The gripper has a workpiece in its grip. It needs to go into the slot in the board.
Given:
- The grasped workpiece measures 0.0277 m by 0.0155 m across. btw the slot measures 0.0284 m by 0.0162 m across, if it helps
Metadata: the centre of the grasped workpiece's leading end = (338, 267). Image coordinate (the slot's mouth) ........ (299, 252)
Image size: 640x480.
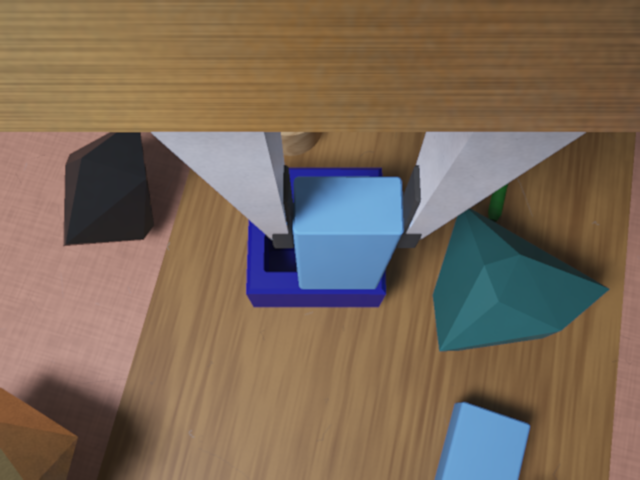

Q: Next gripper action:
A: Move the workpiece 14 mm left and 11 mm up in the image. Then push it straight in.
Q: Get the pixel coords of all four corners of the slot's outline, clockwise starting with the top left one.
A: (264, 233), (335, 233), (335, 272), (263, 272)
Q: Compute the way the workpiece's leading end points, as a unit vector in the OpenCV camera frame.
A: [-0.01, 0.28, 0.96]
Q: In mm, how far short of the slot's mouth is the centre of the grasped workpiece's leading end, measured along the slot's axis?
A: 20 mm
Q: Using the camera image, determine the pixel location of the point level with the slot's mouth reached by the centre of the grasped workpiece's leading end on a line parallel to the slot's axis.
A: (336, 280)
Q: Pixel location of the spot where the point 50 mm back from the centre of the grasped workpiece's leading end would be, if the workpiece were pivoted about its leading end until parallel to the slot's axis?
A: (343, 225)
